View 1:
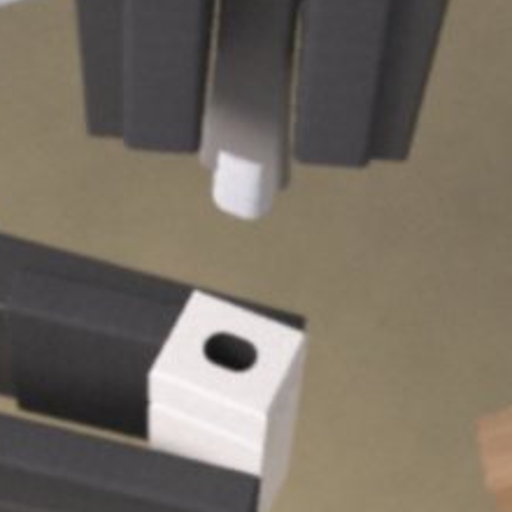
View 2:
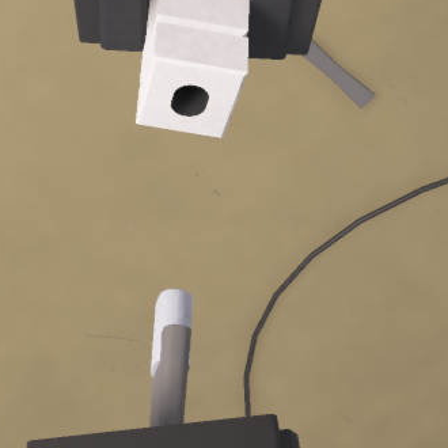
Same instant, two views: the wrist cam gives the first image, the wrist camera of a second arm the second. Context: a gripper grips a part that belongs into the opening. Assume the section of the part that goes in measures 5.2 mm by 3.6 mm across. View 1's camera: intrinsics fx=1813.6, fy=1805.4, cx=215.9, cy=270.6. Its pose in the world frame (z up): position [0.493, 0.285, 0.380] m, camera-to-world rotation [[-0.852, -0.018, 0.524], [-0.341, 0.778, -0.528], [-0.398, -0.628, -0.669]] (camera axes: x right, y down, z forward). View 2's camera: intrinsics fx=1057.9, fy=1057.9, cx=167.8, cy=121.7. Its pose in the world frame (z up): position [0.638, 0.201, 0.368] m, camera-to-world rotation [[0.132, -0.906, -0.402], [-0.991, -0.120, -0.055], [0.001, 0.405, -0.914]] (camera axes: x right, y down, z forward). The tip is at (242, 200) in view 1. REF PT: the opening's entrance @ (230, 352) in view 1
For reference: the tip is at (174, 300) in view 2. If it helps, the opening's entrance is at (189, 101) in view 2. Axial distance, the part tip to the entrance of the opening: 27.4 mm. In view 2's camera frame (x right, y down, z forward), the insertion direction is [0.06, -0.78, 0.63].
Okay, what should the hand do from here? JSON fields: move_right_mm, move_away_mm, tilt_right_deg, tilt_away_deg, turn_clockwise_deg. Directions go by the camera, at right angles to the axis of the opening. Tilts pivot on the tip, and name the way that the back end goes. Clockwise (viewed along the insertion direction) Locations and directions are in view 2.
{"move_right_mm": 0.3, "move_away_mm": 0.0, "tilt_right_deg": 0, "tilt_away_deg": 0, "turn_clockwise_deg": 0}
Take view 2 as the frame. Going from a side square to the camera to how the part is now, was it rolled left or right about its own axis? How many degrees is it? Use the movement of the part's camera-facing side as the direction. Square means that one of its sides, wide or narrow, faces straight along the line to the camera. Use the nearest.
9° right
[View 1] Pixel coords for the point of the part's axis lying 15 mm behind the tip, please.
(251, 95)
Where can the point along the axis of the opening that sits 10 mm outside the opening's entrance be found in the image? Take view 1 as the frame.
(234, 300)
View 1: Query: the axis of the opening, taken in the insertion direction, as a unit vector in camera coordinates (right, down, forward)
[-0.04, 0.55, 0.83]
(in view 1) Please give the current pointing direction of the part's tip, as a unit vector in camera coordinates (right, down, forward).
[-0.04, 0.55, 0.83]
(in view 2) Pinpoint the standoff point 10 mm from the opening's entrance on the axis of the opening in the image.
(185, 167)
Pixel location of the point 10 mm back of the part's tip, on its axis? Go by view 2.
(168, 389)
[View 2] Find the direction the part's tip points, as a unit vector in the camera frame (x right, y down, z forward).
[0.06, -0.78, 0.63]
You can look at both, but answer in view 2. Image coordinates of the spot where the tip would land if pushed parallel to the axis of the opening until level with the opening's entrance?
(186, 100)
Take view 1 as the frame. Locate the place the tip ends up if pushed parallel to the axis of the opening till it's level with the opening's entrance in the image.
(229, 354)
